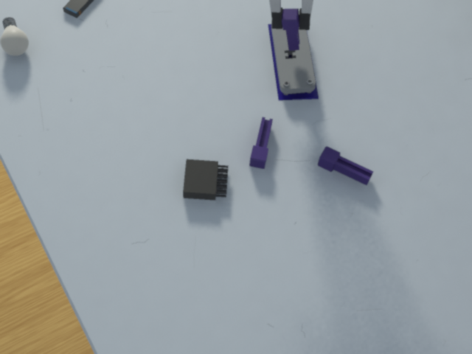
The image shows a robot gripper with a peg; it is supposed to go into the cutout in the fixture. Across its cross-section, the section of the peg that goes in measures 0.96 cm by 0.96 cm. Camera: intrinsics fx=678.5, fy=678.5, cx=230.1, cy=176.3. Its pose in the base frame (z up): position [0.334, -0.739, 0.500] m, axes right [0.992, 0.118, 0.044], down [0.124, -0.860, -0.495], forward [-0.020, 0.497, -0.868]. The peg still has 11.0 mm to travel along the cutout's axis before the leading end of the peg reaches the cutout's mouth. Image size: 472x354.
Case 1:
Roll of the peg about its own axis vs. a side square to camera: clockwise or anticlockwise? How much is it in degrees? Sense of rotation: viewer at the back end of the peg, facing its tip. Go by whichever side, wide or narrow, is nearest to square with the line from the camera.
Hard to tell from this view: somewhere between 25° clockwise and 4° anticlockwise. A closer look or another angle would help.
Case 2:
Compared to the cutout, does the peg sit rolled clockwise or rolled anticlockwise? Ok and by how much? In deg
Can't tell exactly from this view: somewhere between 21° clockwise and 9° anticlockwise. A closer look or another angle would help.
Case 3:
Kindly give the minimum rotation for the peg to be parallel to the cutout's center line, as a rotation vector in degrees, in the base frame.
[-5, 7, 0]
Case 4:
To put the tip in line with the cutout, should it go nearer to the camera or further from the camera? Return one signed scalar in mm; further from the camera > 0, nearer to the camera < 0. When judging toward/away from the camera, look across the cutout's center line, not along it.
-0.8
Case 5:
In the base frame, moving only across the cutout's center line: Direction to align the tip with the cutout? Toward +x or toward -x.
-x
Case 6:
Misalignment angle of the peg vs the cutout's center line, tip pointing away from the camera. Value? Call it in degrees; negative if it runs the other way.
5
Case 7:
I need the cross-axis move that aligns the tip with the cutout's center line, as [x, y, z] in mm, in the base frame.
[-3.1, -0.9, -0.3]
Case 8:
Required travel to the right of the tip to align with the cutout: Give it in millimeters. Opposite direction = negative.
-3.2
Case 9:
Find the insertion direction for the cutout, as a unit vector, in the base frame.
[0.08, 0.02, -1.00]
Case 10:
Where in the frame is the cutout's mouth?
[290, 54]
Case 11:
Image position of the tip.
[294, 45]
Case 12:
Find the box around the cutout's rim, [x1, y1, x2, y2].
[284, 49, 296, 58]
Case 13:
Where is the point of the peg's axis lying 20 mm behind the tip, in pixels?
[292, 32]
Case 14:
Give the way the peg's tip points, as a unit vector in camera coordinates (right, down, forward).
[0.16, 0.42, 0.89]
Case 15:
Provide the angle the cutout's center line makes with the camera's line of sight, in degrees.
40°
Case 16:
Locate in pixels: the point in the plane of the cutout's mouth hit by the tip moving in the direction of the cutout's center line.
[293, 53]
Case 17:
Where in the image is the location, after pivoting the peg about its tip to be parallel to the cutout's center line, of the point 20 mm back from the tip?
[295, 31]
